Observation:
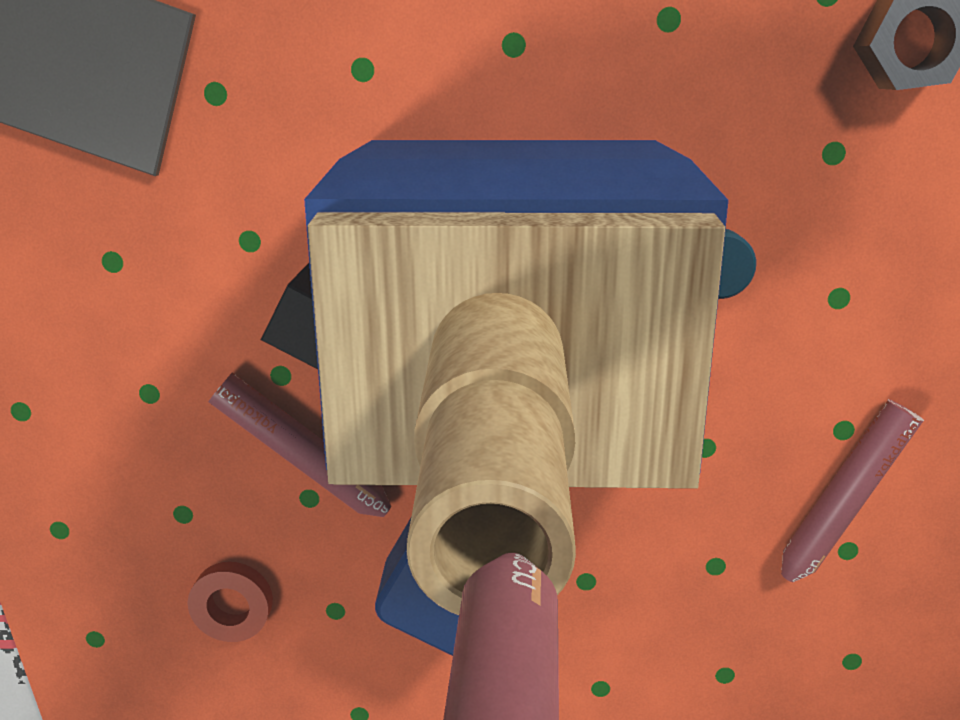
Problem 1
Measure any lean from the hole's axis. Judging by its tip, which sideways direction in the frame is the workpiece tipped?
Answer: Right

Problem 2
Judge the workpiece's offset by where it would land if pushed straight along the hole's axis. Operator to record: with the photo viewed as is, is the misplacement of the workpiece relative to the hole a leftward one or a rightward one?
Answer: Rightward

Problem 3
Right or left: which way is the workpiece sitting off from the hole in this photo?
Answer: right

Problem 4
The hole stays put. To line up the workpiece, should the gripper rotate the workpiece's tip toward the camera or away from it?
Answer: Rotate the tip 2° toward the camera.

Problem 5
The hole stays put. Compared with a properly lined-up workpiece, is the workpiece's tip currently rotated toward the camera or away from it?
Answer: The tip is rotated 2° away from the camera.

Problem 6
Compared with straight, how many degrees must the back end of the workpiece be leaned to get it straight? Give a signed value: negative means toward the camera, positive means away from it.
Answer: +2°

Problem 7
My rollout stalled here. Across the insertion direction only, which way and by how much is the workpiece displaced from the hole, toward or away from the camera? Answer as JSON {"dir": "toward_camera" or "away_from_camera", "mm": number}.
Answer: {"dir": "away_from_camera", "mm": 2}
